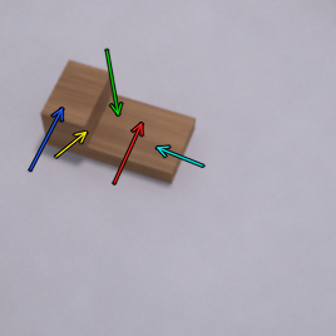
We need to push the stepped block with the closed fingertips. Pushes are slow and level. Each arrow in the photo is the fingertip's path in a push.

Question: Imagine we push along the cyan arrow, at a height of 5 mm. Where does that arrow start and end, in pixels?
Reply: From (202, 165) to (157, 147)

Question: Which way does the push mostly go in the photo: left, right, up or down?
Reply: left

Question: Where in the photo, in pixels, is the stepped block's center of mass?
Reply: (104, 120)

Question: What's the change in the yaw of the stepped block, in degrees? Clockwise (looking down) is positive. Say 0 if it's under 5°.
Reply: 0
